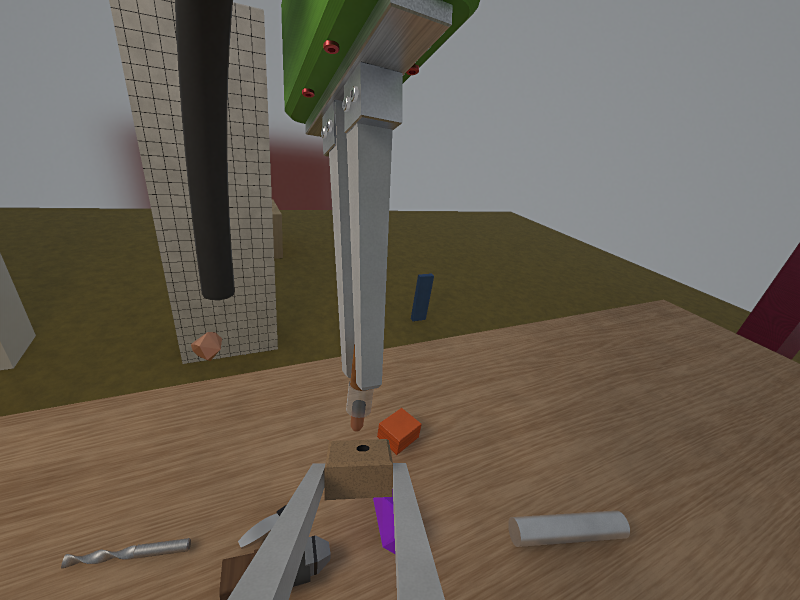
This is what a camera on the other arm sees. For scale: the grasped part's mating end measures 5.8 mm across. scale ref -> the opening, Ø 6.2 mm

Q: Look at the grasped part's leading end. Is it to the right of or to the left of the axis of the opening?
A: left
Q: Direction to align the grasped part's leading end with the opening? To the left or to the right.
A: right
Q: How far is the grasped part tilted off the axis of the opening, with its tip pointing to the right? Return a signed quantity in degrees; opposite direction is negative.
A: -5
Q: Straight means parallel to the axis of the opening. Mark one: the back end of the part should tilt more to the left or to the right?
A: left
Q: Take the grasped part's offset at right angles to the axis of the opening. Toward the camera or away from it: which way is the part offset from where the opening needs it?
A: Toward
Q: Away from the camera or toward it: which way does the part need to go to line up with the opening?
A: away
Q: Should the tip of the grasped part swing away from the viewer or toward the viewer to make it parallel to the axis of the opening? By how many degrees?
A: 14 degrees toward
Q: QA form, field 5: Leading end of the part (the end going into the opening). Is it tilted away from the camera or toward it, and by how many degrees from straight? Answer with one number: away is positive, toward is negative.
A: 14°
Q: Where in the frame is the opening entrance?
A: (362,448)
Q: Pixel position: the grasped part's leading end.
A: (356,428)
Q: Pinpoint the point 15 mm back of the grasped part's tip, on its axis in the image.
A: (359,400)
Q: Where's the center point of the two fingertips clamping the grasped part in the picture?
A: (360,381)
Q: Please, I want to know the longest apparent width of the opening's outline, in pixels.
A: 13
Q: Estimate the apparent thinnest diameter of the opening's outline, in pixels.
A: 7
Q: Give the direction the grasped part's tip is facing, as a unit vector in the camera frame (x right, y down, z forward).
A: [-0.13, 0.94, 0.31]
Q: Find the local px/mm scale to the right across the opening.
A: 2.2
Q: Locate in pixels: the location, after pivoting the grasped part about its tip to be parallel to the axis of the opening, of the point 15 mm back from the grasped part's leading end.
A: (356,395)
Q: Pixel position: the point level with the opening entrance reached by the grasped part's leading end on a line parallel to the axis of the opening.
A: (356,454)
